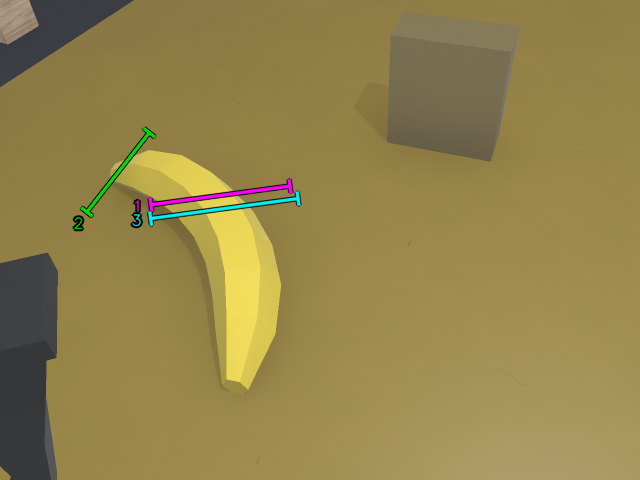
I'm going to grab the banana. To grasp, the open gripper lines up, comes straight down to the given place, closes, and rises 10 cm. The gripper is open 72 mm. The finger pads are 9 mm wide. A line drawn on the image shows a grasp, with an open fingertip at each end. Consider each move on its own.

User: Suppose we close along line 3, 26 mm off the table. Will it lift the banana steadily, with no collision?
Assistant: No

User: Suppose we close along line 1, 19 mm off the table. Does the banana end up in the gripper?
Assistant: No.
